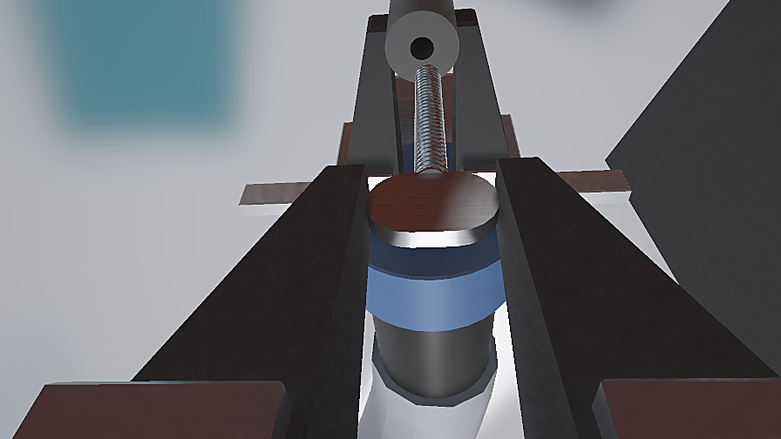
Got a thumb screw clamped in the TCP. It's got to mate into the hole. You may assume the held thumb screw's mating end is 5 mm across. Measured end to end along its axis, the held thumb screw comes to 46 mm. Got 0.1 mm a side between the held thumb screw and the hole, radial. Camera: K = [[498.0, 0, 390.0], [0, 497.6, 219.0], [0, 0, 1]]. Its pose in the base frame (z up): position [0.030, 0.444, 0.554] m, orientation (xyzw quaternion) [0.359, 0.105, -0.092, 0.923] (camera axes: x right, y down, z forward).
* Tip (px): (427, 75)
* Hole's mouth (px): (422, 48)
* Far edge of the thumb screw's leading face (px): (427, 87)
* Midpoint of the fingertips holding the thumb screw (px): (431, 184)
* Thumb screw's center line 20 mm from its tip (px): (429, 131)
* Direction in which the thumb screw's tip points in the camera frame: [0.04, -0.67, 0.74]
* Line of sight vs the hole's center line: 23 deg
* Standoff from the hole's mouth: 0.016 m
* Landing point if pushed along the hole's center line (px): (426, 42)
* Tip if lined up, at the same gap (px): (422, 81)

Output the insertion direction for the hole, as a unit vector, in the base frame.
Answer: [-0.03, -1.00, 0.09]

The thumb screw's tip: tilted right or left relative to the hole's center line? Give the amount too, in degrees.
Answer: 0 deg

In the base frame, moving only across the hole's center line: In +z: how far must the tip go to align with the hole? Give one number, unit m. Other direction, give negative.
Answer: 0.002

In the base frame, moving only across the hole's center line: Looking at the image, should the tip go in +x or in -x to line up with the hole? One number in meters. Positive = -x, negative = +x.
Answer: 0.001

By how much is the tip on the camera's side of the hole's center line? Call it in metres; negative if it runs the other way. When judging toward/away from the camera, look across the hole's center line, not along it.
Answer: 0.001
